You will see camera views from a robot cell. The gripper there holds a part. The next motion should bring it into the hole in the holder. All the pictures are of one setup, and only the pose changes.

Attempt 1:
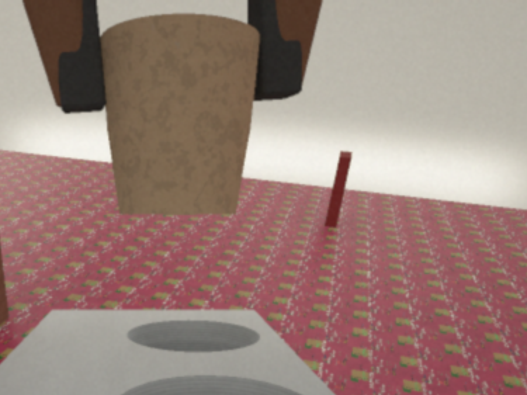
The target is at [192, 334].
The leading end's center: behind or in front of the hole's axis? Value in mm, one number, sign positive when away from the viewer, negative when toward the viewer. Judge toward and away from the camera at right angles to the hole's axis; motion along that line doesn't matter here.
+1.9
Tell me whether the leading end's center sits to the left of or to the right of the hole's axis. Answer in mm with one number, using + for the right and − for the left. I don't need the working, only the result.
-3.4
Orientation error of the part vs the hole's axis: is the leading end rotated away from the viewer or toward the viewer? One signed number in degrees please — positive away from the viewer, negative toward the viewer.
0

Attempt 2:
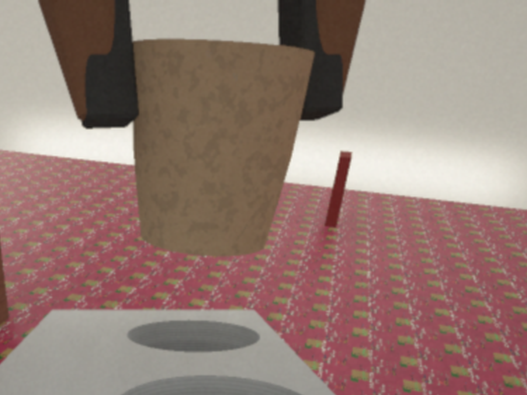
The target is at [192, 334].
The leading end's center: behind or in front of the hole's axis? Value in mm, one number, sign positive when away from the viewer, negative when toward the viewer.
-5.8
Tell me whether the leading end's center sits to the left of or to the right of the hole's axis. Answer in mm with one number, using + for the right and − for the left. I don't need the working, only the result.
+1.3
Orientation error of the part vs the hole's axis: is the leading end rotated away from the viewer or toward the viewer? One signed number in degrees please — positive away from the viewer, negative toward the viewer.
+11

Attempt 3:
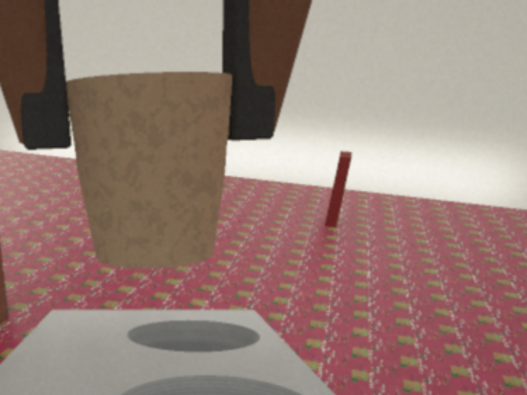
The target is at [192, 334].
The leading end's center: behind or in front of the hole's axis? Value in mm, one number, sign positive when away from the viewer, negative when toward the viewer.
-0.9
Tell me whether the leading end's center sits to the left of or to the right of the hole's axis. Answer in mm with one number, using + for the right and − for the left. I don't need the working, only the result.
-7.4
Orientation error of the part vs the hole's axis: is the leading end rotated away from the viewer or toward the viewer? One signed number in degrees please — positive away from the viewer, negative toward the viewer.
+8

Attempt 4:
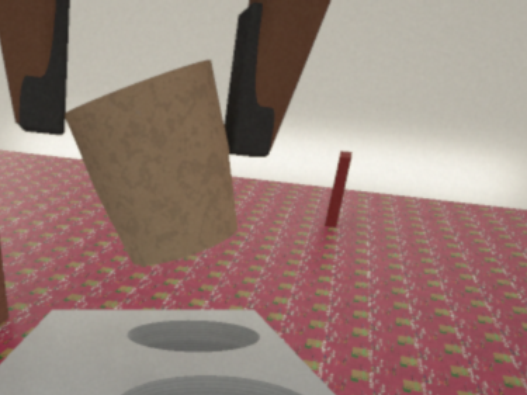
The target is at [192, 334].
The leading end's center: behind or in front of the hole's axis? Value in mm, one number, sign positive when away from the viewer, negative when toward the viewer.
+5.6
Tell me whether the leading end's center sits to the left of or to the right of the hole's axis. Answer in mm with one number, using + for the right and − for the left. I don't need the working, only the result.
-2.1
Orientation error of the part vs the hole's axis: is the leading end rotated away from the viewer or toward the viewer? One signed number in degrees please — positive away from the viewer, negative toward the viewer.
+10

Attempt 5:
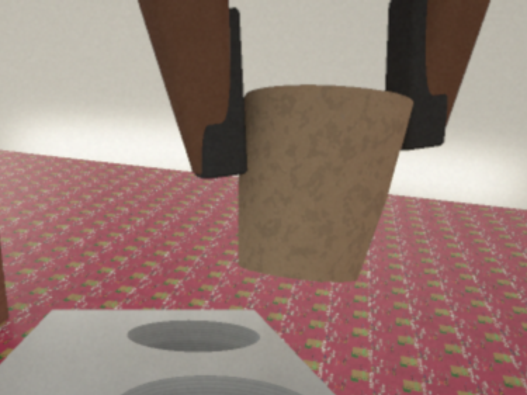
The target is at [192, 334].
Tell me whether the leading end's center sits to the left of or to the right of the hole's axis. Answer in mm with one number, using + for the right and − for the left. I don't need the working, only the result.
+18.6
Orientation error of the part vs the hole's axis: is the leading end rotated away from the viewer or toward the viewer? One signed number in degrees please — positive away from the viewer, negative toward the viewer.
+1

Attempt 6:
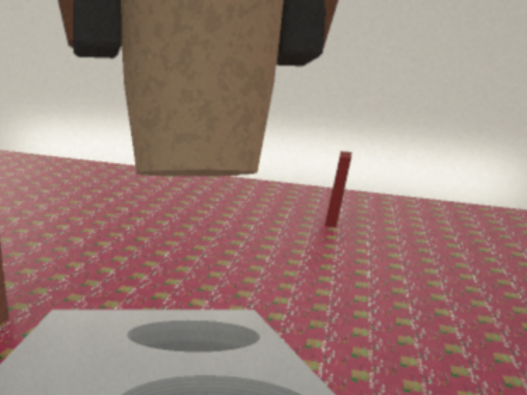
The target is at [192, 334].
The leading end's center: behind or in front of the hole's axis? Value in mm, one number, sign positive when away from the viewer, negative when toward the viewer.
0.0
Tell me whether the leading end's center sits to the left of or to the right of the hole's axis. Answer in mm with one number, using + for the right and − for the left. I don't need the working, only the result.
0.0
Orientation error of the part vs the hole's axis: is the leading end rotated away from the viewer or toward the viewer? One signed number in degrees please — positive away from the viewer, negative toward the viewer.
0

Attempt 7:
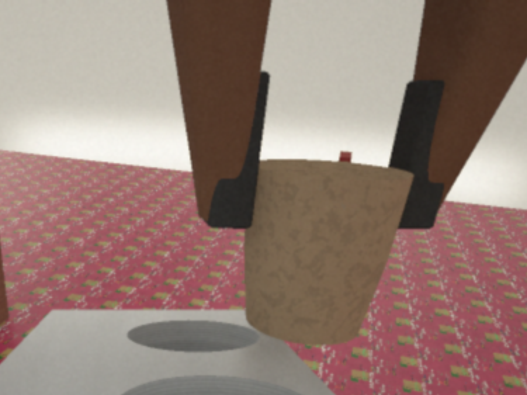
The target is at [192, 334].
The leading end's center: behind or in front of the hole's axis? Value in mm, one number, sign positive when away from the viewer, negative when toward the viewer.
+5.3
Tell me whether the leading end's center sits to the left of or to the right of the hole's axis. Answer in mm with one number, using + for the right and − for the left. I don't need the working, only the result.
+20.5
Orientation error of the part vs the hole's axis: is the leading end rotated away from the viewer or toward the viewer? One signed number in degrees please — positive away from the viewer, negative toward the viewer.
+10
